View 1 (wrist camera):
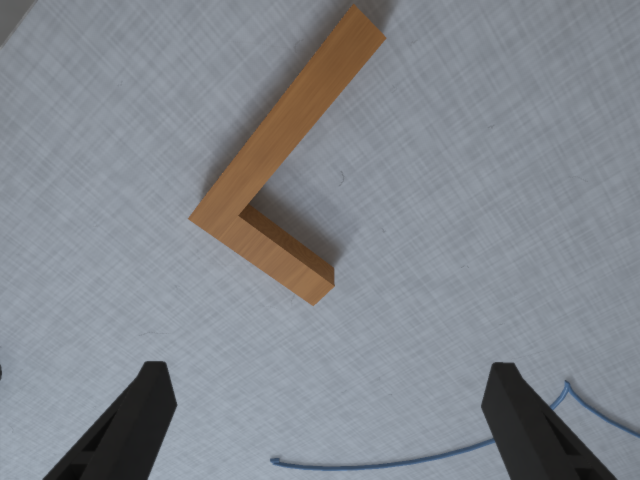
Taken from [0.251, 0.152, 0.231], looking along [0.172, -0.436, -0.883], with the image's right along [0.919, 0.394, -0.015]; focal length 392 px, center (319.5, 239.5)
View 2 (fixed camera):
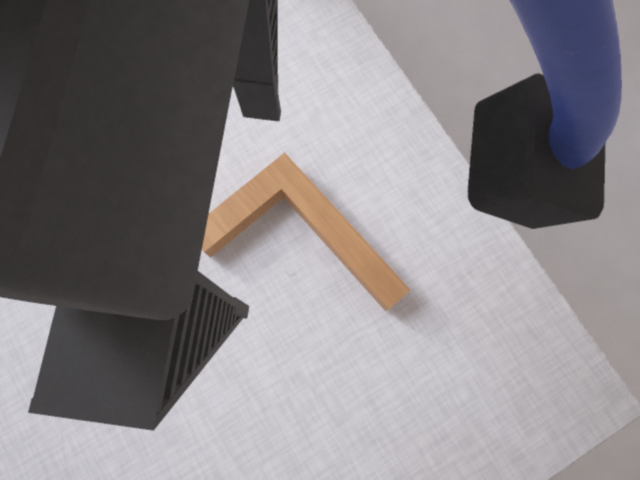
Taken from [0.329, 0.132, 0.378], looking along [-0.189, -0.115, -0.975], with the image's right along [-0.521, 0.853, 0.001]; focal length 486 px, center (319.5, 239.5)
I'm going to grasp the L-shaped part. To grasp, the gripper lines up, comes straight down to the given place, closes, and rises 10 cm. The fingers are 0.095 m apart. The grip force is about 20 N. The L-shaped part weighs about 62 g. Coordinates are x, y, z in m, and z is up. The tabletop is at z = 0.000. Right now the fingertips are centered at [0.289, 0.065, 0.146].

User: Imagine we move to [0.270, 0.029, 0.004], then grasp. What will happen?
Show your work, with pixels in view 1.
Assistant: Open fingertips: [205, 240] and [350, 239]
Their height above the table: 0.004 m
Way in: clear.
The fingers overlap it by 0.019 m from their tips.
Width at the pads: 0.051 m
Once gripped, the pads press on it head-on.
Weight: about 62 g
Center of mass: [279, 179], 0.045 m horizontally from the middle of where it's gripped
The pads can hold that.
Answer: It's held firmly, and lifts cleanly.

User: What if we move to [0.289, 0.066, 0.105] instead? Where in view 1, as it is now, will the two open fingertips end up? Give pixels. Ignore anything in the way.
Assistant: [209, 300] and [450, 300]

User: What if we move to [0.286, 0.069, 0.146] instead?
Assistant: [165, 373] and [483, 374]

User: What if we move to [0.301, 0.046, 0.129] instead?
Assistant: [206, 391] and [464, 392]
